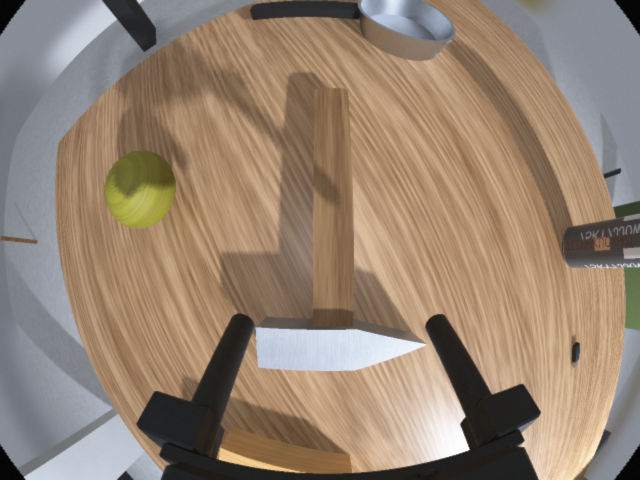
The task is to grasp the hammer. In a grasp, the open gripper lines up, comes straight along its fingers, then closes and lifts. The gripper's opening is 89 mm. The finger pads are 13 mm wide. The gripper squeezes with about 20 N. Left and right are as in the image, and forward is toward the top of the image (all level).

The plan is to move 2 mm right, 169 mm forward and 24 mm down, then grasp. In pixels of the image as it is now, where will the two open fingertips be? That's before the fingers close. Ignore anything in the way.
(280, 78) and (394, 82)

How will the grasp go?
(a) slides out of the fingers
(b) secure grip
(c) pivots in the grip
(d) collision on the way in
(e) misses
e

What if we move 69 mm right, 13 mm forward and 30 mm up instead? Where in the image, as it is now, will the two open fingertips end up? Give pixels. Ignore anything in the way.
(410, 310) and (549, 293)

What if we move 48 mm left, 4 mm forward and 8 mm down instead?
(185, 304) and (334, 316)

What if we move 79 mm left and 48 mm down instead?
(180, 297) and (288, 307)

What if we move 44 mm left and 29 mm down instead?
(206, 306) and (340, 314)

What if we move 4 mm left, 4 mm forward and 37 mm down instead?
(264, 301) and (397, 303)

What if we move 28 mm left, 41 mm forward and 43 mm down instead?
(235, 246) and (361, 249)

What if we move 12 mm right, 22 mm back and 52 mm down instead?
(291, 333) and (409, 331)
